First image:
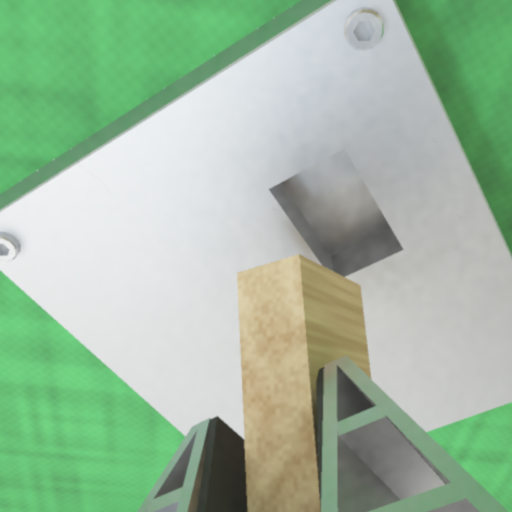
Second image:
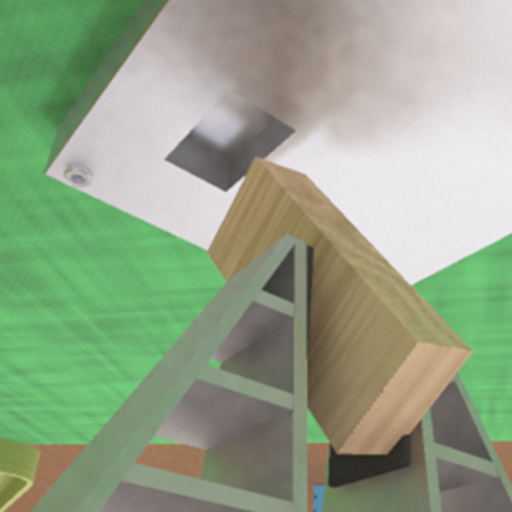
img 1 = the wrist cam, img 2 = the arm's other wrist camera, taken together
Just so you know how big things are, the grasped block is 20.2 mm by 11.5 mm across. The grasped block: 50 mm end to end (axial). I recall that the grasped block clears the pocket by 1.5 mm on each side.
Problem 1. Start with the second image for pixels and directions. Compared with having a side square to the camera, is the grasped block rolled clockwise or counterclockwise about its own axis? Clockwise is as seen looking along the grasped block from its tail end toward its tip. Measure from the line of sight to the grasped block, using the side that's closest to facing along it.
Counterclockwise

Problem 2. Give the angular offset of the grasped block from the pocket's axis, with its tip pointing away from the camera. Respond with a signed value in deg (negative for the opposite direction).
22

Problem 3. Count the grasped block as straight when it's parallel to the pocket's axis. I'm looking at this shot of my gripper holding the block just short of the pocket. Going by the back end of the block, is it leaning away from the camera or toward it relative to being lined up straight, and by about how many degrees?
Toward the camera, 22°

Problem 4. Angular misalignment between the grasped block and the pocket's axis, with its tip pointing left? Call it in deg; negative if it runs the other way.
27

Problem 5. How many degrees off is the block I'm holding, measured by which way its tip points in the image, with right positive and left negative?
-27°

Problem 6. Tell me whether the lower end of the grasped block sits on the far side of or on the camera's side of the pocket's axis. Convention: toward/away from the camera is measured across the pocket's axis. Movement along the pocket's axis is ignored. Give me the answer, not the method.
Far side

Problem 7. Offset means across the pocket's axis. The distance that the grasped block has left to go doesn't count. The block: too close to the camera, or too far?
Too far

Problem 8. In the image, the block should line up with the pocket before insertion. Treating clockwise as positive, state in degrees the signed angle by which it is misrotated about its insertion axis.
-3°
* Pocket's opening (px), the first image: (338, 220)
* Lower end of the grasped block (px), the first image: (302, 279)
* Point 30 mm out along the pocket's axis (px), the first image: (351, 335)
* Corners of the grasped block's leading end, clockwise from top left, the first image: (236, 272), (299, 253), (360, 285), (304, 299)
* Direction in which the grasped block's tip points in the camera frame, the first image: [-0.07, -0.95, 0.32]
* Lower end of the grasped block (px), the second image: (255, 213)
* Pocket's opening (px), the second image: (227, 145)
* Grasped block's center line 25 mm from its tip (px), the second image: (318, 293)
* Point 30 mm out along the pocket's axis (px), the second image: (207, 281)
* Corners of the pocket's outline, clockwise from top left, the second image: (229, 88), (296, 130), (226, 192), (163, 159)
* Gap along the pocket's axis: 12 mm
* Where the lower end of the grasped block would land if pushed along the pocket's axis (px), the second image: (261, 164)
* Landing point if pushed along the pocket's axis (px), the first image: (301, 239)

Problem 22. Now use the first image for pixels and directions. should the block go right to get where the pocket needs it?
yes

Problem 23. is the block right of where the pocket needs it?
no
